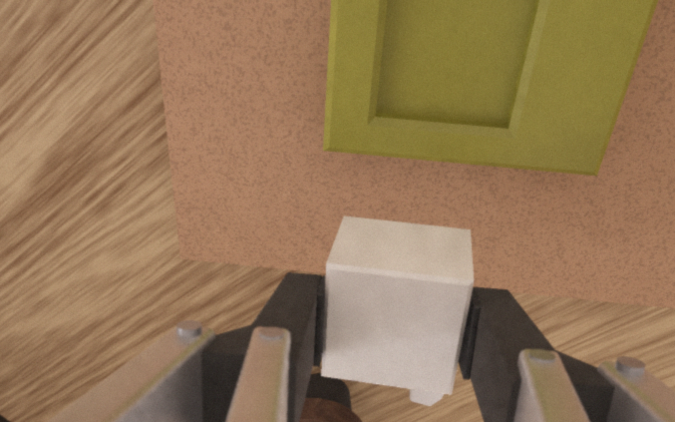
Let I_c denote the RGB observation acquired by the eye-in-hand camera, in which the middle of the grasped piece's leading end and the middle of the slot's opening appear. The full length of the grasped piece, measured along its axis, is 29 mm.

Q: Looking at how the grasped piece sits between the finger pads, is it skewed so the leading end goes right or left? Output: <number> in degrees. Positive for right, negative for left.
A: 5
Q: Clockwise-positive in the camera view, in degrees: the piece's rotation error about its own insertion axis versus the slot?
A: -2°
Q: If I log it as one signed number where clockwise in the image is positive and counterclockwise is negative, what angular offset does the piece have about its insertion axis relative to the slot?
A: -2°
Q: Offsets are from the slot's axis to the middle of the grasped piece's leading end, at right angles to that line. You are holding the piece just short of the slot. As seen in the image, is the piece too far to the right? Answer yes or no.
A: No
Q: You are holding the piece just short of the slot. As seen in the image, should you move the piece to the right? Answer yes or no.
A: Yes
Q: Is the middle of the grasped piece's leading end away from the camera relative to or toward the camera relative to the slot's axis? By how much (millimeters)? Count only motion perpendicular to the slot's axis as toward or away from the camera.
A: Away, 51.2 mm
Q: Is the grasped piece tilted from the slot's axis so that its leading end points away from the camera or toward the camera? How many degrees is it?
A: Away, 5 degrees
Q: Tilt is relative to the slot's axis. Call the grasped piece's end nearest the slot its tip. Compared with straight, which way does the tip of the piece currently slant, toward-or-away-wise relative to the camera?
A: Away from the camera
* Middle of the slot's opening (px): (454, 55)
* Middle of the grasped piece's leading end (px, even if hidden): (400, 275)
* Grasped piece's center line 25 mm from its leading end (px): (392, 325)
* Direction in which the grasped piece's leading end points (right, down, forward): [0.17, -0.51, 0.84]
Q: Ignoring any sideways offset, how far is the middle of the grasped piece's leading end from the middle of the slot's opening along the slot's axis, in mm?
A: Hard to tell from nearly end-on: about 11 to 29 mm. A side view would help.
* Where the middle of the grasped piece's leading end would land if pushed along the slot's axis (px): (399, 235)
